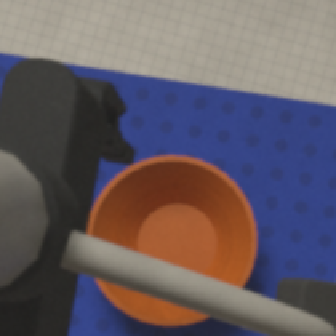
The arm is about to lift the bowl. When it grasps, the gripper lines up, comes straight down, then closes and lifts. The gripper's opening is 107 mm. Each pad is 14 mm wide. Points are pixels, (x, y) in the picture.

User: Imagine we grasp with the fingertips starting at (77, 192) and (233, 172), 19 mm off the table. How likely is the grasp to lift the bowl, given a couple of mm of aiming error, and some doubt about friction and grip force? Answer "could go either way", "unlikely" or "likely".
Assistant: unlikely
